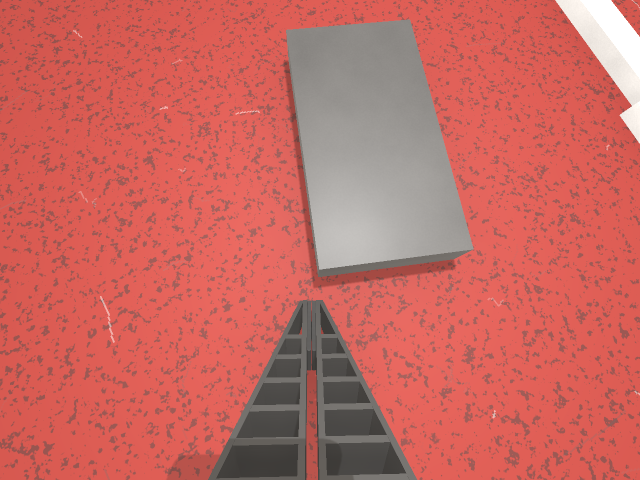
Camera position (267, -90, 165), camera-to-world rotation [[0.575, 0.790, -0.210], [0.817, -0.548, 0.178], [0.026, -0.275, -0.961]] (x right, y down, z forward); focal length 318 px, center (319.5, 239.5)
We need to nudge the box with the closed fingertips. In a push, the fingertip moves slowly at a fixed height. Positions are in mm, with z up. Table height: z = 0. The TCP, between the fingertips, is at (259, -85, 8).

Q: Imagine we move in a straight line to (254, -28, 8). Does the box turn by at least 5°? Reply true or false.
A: true

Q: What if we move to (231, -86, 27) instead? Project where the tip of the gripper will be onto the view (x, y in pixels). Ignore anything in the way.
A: (272, 256)

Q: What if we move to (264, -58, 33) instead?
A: (370, 277)

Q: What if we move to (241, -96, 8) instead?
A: (272, 292)
